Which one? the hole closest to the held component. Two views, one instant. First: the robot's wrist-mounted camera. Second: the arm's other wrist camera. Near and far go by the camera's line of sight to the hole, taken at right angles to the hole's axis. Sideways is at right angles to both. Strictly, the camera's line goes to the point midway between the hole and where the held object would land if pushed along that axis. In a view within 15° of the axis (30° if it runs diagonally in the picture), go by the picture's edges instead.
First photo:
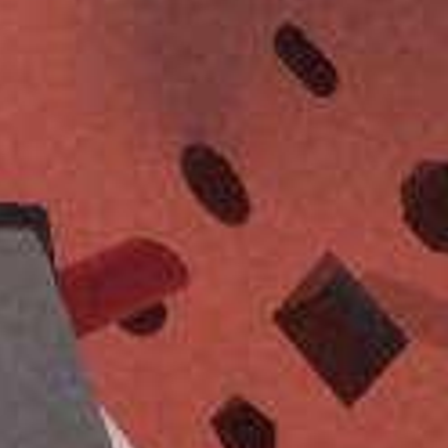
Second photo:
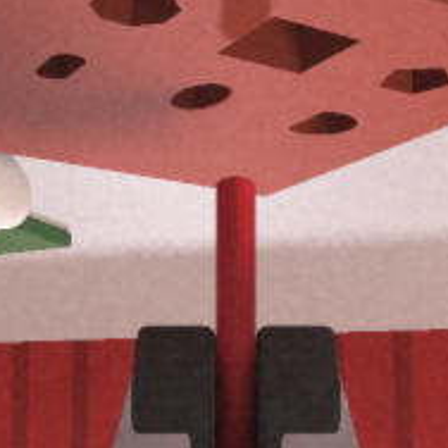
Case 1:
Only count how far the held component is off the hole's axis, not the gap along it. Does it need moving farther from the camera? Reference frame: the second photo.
Yes.
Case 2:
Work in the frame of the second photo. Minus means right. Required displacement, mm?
4 mm
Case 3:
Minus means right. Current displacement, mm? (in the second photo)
-4 mm
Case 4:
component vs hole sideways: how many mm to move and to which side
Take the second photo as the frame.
4 mm, left
